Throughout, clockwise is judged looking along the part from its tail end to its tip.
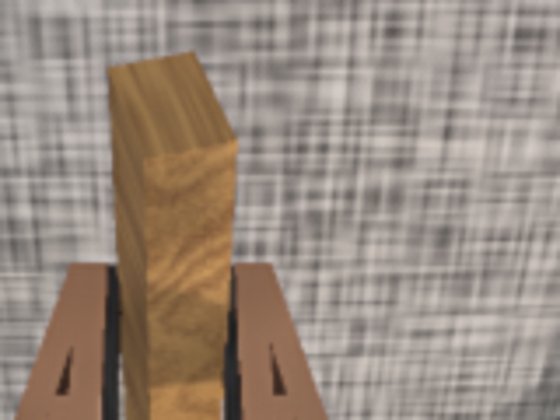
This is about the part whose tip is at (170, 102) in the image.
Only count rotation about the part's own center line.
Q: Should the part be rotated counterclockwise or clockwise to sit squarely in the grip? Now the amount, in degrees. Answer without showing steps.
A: 17 degrees counterclockwise
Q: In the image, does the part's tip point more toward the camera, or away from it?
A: toward
